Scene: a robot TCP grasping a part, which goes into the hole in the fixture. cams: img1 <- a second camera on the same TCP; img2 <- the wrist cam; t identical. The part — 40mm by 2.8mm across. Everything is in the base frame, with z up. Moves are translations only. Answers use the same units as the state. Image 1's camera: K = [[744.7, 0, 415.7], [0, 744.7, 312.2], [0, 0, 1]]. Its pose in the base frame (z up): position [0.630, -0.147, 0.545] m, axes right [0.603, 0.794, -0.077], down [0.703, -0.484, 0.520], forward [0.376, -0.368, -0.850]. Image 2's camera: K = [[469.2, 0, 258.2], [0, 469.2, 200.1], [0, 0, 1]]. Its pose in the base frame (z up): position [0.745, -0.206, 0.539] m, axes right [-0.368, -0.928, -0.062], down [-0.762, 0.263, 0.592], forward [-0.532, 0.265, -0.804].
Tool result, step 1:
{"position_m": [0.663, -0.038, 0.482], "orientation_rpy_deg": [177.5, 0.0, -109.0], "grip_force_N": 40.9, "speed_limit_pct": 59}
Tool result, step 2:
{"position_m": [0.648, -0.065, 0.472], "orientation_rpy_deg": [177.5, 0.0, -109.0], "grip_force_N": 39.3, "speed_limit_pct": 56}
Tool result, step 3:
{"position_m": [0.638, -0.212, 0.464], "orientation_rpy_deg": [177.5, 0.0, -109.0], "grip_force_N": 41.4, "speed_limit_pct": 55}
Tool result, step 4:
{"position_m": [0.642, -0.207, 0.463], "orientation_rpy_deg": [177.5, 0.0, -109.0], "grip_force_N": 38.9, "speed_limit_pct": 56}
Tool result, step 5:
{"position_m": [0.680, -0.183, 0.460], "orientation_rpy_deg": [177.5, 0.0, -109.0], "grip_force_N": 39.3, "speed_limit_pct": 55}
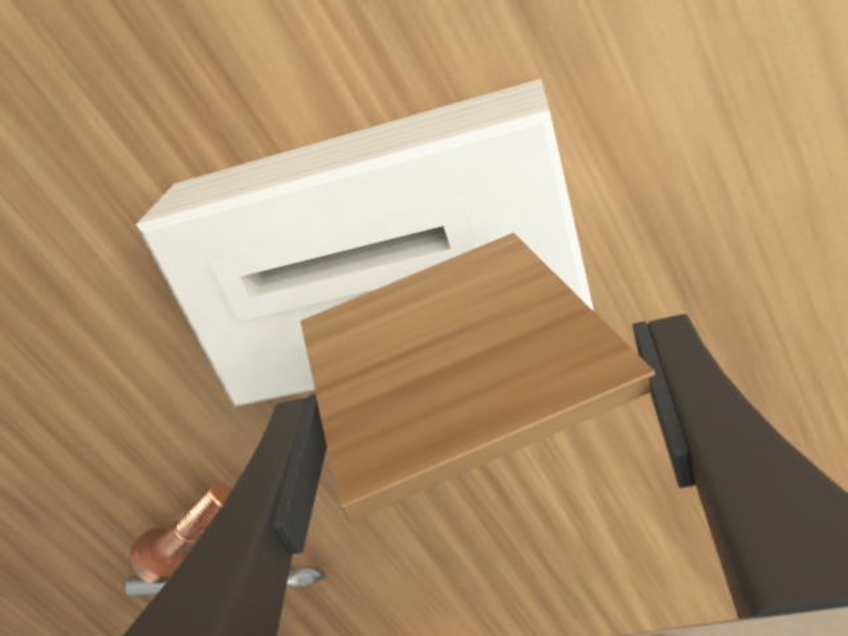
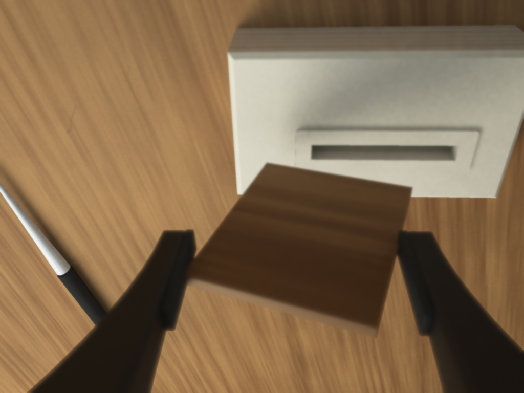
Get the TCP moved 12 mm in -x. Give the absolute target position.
[0.668, -0.183, 0.460]
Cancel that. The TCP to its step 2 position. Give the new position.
[0.648, -0.065, 0.472]
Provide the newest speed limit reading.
55%
